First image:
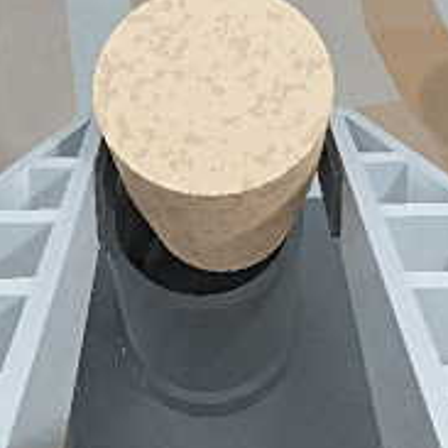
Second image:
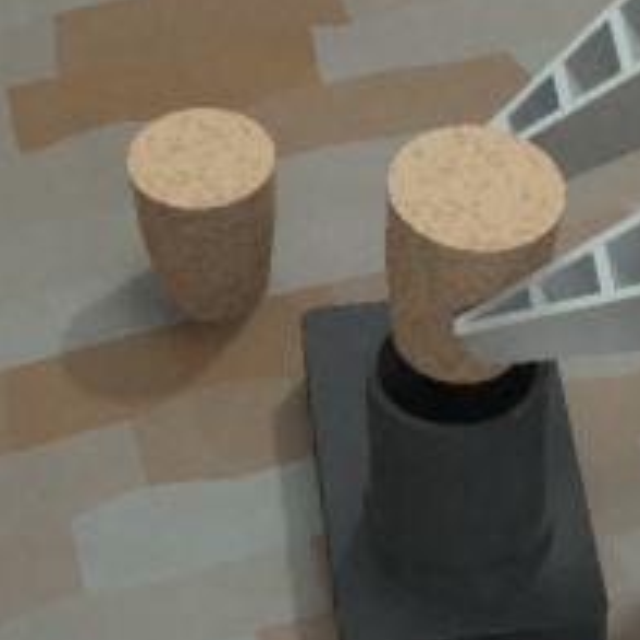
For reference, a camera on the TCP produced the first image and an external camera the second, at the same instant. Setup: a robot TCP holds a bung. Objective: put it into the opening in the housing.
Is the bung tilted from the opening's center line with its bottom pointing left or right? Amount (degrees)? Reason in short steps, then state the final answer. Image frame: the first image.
Bottom at (222, 195)
30 mm back along its center line: (216, 117)
If it were straight, that would be at (219, 100)
The difference has a component of 4.2 px left
At about 6.47 px/mm, that's 4.2 / 6.47 = 0.6 mm
Its top leans asin(0.6 / 30) = 1° that way, so its bottom points right
So: 1° right
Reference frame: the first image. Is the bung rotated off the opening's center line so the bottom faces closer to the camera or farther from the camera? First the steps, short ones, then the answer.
If it were straight, the bung would be seen about 28° from end-on
It's seen about 23° from end-on
Its top leans 28 - 23 = 5° closer to the camera, so its bottom points farther from the camera
So: Farther
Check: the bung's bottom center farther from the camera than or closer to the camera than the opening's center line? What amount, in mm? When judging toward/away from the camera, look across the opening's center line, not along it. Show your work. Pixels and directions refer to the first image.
The first image: bottom at (222, 195), opening at (202, 205)
The second image: bottom at (458, 333), opening at (457, 364)
Let g be the gap along the axis, d the offset away from the first image's camera, and s the offset to the right in the first image
s ≈ 3.8 mm
In the first image it looks 1.4 mm out along the axis: 0.46 g + 0.89 d - 0.02 s = 1.4
In the second image it looks 6.2 mm out along the axis: 0.68 g - 0.11 d + 0.73 s = 6.2
Solving: g = 4.9 mm, d = -0.9 mm
So: 0.9 mm closer
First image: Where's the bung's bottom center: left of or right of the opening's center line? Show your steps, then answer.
Bottom at (222, 195), opening at (202, 205)
Gap along the axis ≈ 5.0 mm
Pushed straight in, it lands at (222, 208)
Its miss has a component of 20.6 px right
Scale that way ≈ 5.4 px/mm
Offset = 20.6 / 5.4 = 3.8 mm
So: Right
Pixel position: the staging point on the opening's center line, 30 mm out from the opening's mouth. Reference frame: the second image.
(455, 260)
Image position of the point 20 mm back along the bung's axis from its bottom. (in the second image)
(466, 265)
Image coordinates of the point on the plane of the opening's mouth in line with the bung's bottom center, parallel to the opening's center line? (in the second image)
(458, 350)
